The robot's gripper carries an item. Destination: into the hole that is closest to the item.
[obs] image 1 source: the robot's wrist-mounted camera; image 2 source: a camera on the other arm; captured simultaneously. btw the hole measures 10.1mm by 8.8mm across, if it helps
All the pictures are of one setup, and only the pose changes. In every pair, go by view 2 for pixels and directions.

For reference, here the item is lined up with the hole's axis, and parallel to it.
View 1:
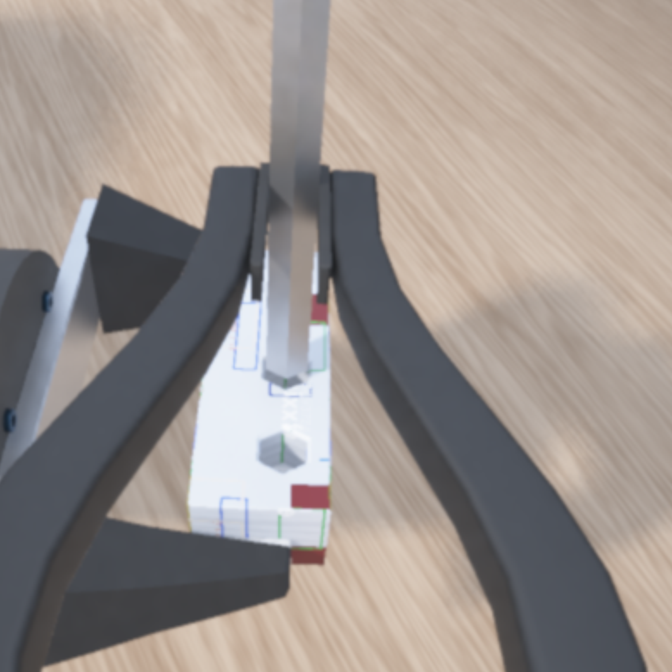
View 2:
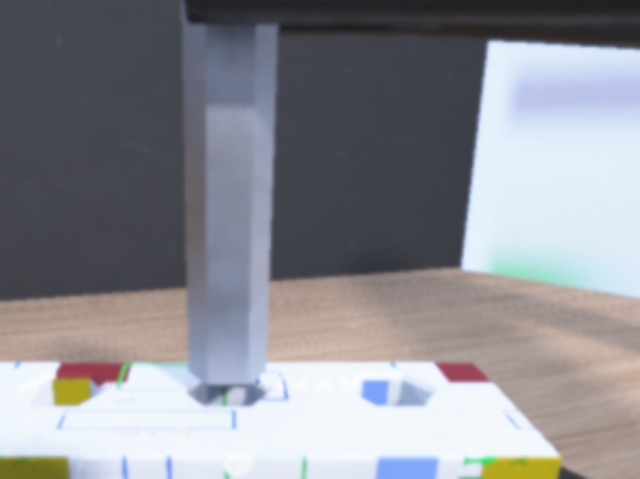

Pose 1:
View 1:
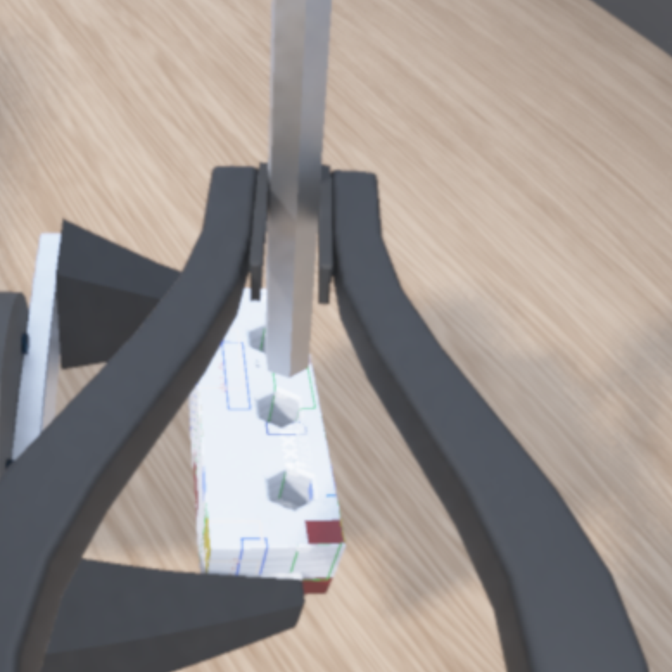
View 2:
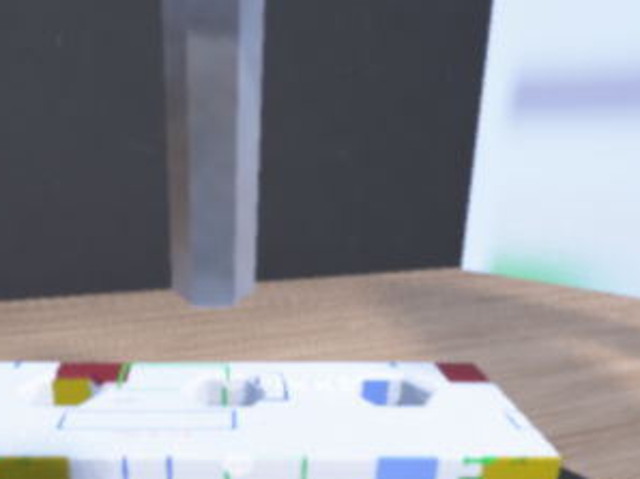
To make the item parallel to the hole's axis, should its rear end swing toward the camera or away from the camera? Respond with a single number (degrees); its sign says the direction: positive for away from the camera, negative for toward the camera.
7
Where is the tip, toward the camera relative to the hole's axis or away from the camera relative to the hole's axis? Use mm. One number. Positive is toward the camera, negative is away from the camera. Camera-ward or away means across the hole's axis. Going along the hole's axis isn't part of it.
0.0
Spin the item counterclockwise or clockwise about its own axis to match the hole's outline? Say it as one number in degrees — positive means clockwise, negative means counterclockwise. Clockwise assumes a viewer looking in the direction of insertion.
0
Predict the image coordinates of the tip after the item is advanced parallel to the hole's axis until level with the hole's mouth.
(213, 388)

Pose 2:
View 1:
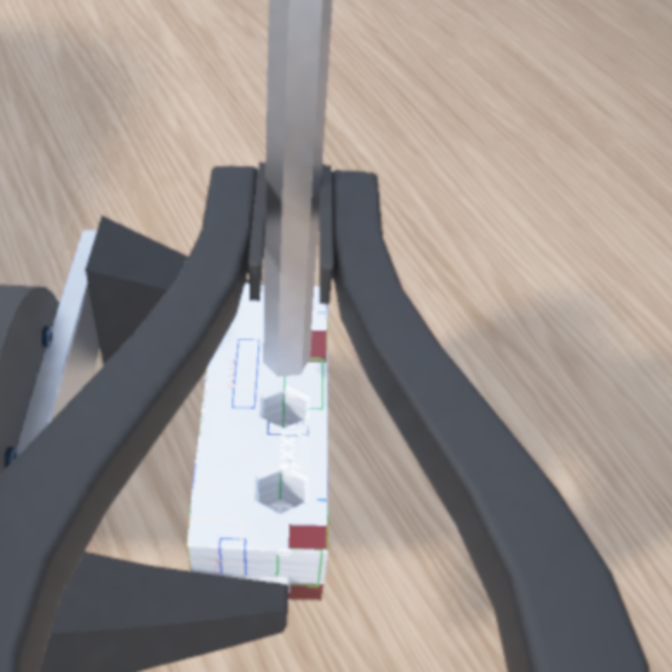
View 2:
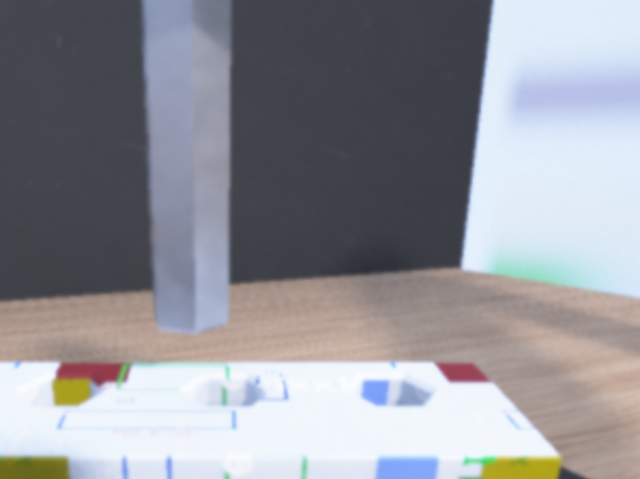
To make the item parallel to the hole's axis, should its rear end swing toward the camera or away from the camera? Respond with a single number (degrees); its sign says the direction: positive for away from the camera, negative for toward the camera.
0
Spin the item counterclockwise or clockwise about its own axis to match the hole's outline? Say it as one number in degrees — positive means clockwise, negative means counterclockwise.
-20
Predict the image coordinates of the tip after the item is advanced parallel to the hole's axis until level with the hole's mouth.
(191, 388)

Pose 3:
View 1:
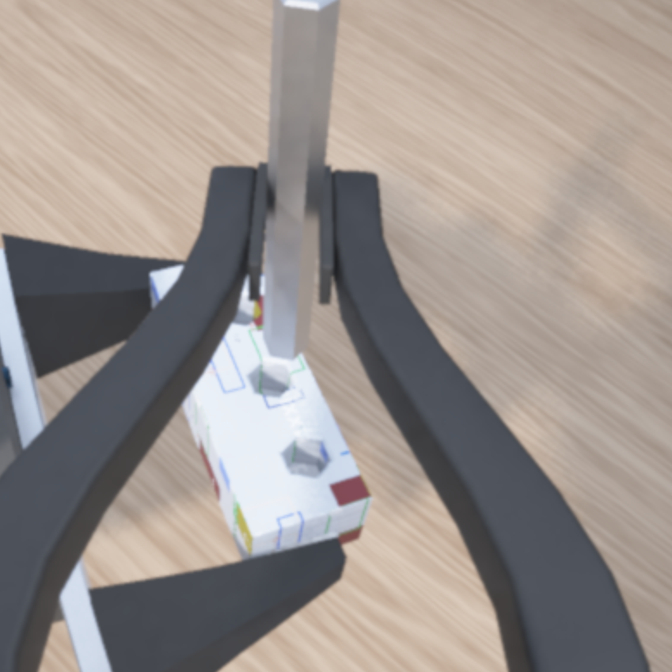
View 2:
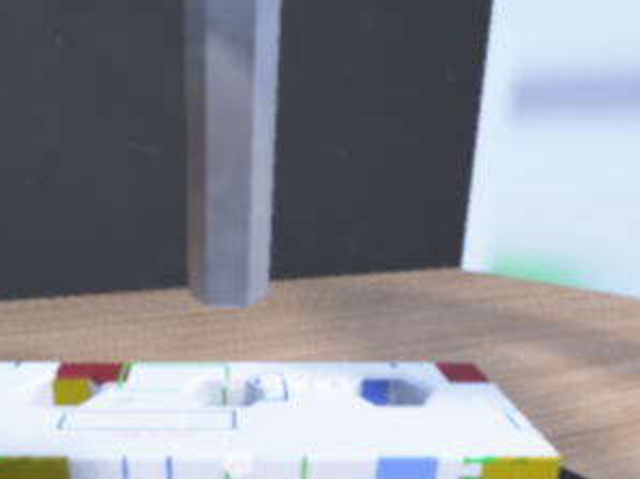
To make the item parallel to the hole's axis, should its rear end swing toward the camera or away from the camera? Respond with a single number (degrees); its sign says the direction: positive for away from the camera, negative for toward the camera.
2
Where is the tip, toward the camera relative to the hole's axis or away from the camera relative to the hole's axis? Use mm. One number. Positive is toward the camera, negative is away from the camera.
-2.4
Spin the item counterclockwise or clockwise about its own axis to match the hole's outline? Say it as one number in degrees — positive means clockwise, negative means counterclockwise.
-2
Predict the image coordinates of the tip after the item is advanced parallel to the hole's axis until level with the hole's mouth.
(227, 380)
